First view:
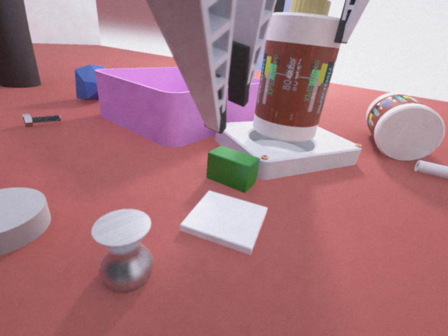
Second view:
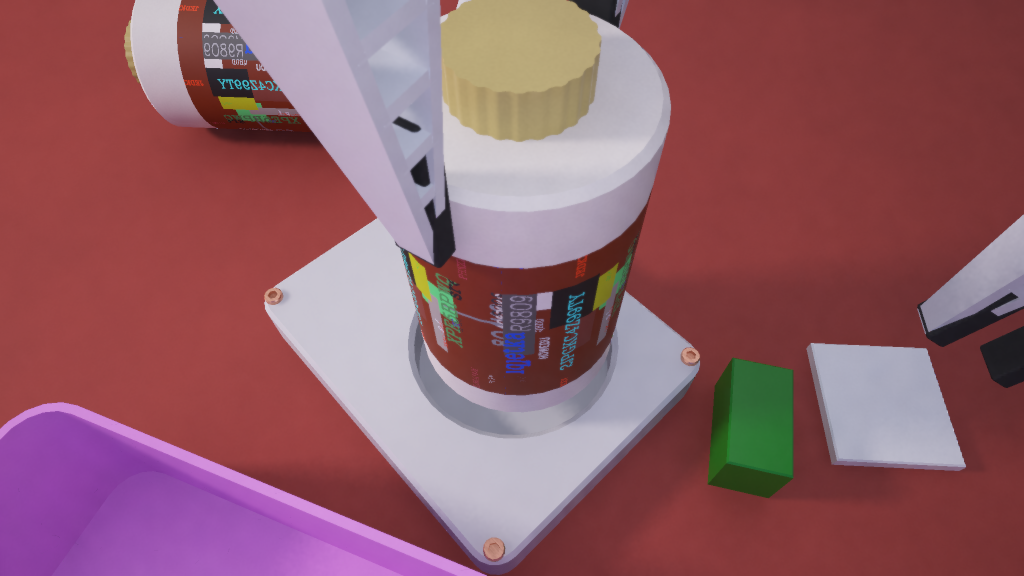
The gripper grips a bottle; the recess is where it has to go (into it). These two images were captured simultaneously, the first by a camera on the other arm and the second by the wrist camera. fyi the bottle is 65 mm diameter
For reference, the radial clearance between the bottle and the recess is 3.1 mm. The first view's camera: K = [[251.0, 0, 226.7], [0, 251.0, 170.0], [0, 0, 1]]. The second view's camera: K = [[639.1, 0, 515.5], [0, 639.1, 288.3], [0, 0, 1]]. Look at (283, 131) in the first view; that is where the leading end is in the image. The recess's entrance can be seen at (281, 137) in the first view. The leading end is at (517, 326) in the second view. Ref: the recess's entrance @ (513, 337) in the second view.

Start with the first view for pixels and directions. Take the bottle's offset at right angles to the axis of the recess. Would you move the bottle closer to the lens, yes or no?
No
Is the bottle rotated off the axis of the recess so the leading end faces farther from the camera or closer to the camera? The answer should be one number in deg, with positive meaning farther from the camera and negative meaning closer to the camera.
0
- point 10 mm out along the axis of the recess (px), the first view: (283, 128)
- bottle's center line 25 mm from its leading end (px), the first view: (288, 107)
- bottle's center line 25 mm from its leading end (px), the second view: (517, 287)
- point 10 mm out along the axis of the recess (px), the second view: (513, 323)
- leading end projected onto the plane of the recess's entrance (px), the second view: (517, 337)
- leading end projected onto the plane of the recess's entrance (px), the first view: (281, 138)
